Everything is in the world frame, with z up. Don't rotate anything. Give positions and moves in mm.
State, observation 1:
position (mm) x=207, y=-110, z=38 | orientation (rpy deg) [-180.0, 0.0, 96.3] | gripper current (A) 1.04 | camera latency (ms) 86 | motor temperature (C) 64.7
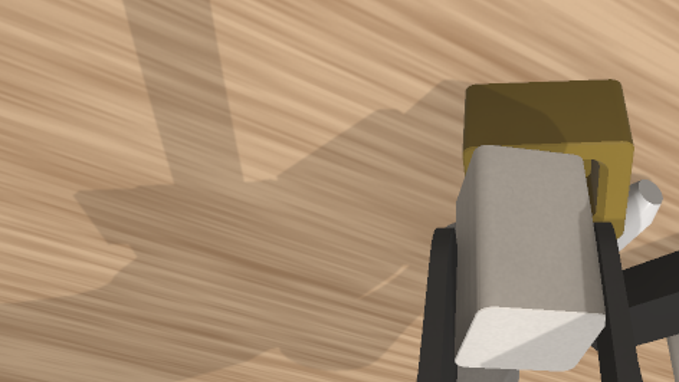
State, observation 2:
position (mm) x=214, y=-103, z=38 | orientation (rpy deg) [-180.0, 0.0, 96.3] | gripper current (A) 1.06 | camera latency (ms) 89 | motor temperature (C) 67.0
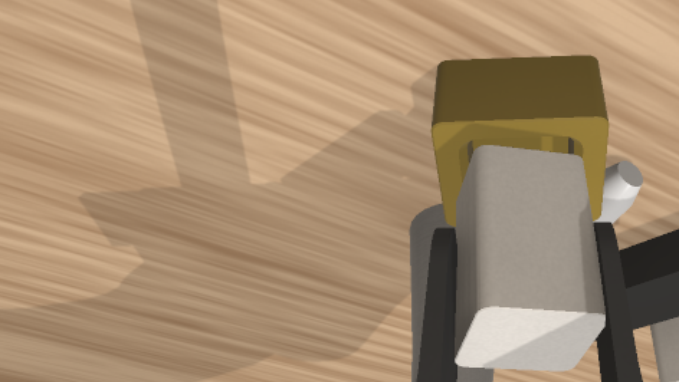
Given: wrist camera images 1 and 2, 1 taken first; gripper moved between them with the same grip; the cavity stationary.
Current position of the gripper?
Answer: x=214, y=-103, z=38
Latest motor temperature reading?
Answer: 67.0 C
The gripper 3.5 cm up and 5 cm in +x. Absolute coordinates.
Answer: x=264, y=-103, z=73
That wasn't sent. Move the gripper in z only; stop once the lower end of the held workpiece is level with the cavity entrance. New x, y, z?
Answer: x=214, y=-103, z=31
